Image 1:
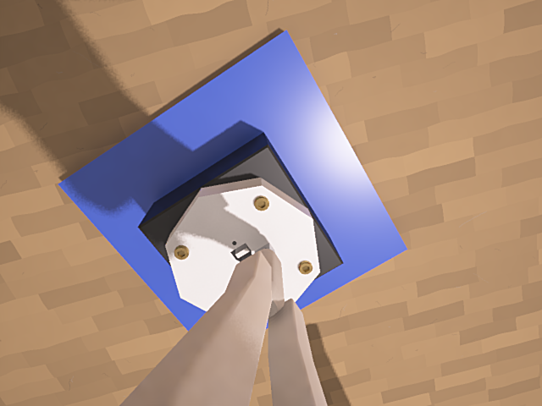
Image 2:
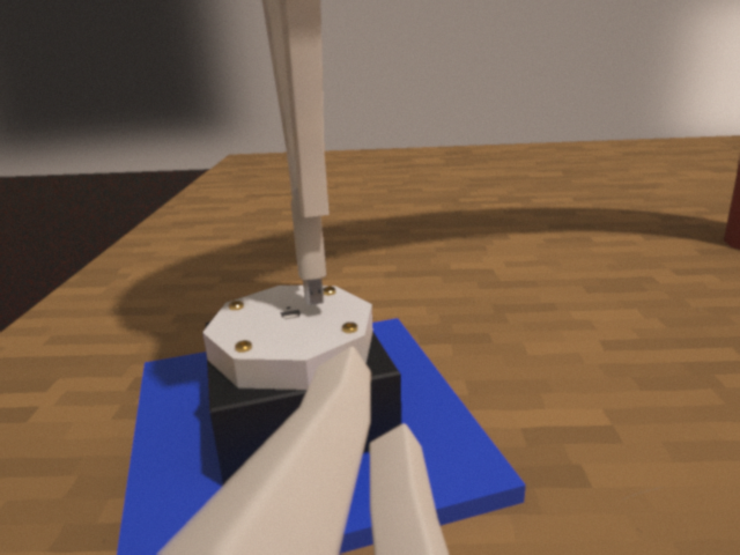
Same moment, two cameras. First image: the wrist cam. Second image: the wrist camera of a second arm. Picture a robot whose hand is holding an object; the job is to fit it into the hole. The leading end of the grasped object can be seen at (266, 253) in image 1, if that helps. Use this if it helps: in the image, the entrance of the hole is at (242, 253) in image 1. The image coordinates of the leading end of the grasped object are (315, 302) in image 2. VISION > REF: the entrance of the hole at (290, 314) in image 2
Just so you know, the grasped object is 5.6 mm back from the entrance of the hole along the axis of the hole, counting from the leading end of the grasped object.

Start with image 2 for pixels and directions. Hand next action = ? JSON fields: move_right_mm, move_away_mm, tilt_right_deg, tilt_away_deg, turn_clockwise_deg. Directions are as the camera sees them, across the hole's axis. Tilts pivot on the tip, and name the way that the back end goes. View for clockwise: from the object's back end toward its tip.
{"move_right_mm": -11.1, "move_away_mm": 1.8, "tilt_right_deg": 1, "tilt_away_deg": -8, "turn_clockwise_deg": 0}
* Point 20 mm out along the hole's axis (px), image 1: (242, 276)
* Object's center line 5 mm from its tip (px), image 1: (266, 257)
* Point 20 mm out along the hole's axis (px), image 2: (286, 272)
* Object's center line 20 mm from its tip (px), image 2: (310, 257)
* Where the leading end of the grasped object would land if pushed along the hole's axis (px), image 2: (316, 313)
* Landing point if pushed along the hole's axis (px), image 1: (265, 247)
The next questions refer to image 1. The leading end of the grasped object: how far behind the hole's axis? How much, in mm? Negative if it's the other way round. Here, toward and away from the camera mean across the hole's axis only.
-2
